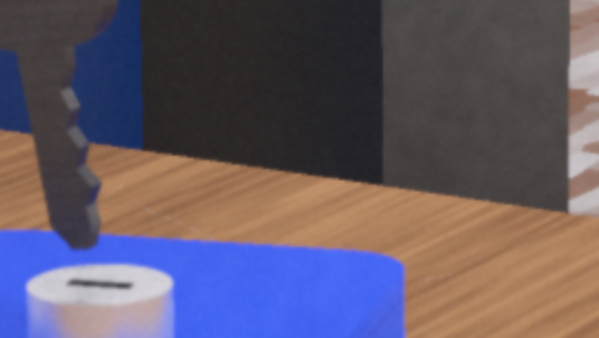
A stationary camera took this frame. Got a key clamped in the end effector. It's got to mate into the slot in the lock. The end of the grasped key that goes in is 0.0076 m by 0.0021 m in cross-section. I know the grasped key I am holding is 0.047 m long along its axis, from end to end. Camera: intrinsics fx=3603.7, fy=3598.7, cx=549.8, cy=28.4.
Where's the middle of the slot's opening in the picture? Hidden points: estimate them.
(100, 284)
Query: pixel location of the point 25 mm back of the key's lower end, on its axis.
(46, 47)
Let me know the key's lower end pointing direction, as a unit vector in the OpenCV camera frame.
[0.16, 0.97, 0.18]
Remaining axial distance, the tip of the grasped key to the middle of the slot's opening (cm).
0.3 cm
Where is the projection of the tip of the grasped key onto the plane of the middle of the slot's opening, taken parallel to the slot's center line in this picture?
(85, 274)
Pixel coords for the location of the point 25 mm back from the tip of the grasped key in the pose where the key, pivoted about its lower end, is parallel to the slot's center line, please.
(80, 45)
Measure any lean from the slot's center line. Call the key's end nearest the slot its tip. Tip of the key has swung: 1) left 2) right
2
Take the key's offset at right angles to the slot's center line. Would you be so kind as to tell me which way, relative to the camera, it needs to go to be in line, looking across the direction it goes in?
Toward the camera
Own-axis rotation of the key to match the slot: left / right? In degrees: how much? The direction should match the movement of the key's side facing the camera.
Right, 16°
